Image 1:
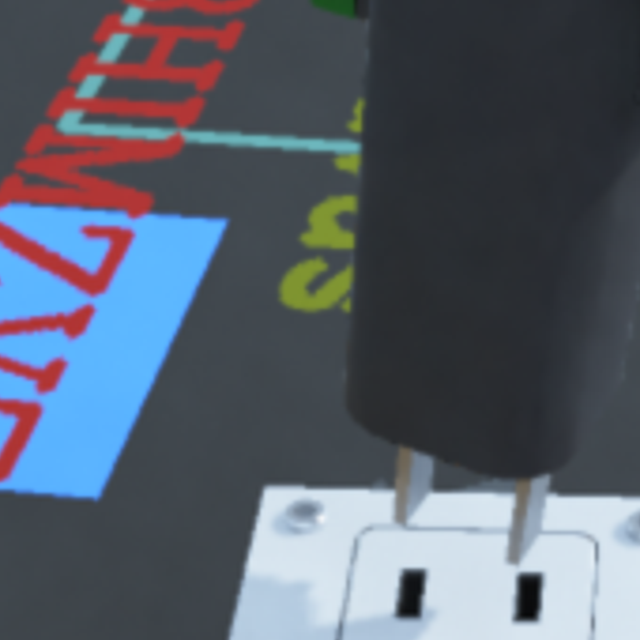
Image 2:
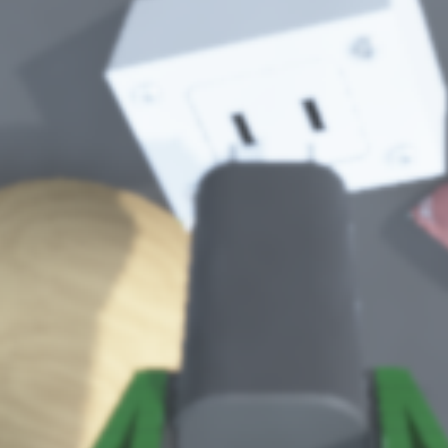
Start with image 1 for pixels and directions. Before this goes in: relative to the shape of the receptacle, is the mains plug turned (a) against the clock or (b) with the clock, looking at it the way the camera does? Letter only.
b
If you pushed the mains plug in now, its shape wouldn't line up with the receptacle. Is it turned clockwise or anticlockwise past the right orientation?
It's turned clockwise past it.
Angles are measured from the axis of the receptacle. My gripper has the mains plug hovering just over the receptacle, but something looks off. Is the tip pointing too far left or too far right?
Too far left.
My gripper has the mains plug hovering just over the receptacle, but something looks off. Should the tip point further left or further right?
Further right.
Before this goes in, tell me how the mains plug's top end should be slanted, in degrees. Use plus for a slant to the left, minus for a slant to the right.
+8°
